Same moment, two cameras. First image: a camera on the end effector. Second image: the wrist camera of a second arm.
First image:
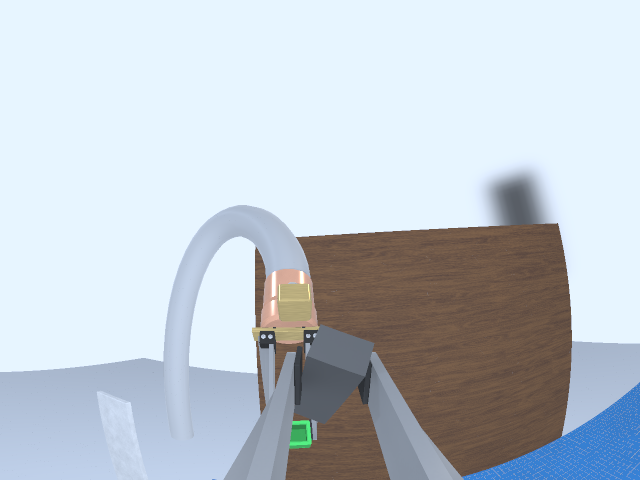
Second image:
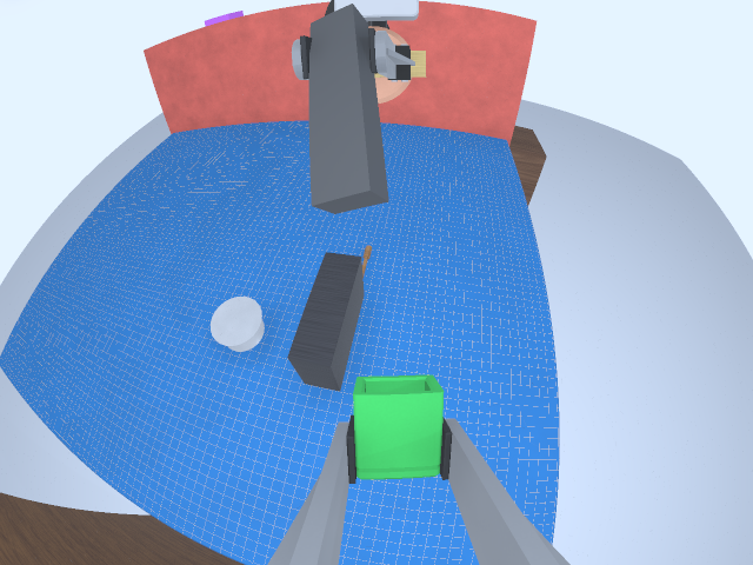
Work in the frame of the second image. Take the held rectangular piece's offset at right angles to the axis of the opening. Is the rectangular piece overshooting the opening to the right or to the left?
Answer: left
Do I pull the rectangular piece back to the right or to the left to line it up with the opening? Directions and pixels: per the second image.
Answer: right
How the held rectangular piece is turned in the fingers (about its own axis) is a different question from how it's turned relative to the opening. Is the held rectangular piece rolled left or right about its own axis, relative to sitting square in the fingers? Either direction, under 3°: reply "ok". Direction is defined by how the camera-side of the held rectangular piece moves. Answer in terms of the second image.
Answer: Left
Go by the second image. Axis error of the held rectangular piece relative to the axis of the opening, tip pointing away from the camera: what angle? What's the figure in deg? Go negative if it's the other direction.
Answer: 0
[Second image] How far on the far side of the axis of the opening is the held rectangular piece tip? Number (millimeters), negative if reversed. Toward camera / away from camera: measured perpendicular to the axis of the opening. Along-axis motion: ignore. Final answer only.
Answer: -7
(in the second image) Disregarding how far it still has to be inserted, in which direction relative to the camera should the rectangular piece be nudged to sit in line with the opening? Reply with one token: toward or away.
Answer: away
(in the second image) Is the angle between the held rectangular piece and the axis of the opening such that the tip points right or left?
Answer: Right
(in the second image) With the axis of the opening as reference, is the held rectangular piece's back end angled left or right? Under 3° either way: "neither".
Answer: Left
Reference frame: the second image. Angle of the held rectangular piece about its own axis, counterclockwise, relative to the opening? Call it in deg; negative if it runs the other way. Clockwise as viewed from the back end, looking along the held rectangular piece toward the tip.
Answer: -25
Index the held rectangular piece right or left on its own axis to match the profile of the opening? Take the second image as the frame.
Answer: Right
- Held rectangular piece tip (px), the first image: (312, 408)
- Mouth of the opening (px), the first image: (293, 433)
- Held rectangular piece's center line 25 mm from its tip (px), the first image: (317, 399)
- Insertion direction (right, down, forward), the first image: [-0.06, 0.76, 0.64]
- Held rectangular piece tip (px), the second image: (350, 203)
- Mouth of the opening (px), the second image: (396, 384)
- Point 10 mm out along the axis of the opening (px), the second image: (396, 358)
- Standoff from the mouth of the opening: 65 mm
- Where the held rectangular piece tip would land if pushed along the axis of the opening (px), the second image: (353, 391)
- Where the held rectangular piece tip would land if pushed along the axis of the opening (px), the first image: (309, 424)
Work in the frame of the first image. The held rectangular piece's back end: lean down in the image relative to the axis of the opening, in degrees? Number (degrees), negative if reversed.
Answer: 0
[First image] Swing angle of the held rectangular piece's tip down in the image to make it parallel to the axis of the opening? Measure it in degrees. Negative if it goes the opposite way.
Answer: 0
